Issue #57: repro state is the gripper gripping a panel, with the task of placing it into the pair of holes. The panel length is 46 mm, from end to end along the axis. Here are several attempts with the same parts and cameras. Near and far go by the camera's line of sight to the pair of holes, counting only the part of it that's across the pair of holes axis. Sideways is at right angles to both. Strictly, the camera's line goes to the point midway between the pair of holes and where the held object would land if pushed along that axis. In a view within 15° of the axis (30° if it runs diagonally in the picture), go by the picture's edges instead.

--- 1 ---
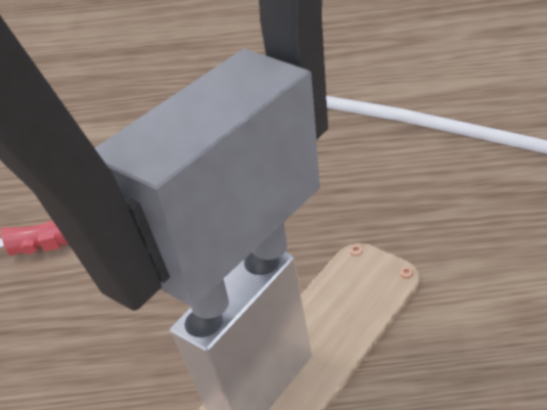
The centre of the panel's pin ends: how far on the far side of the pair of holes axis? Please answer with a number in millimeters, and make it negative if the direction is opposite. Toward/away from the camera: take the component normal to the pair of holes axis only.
0.5

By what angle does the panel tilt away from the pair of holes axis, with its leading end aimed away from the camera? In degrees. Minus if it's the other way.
-1.8
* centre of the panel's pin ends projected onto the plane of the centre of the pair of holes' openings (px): [244, 286]

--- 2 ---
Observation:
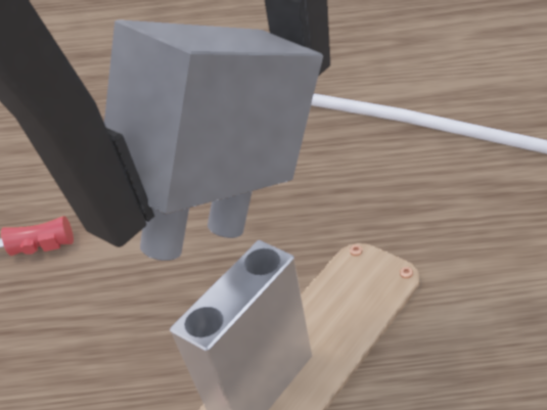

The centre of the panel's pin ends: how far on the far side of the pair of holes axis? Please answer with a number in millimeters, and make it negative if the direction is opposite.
6.2

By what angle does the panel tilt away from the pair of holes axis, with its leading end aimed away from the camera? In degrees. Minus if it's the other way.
-15.3
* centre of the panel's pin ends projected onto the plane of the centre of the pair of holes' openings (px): [207, 279]

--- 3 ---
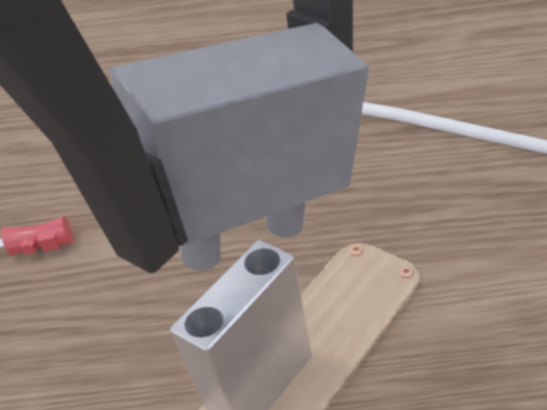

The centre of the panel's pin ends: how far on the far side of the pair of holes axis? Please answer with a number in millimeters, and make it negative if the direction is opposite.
3.9
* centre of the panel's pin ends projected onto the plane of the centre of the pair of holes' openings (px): [252, 273]
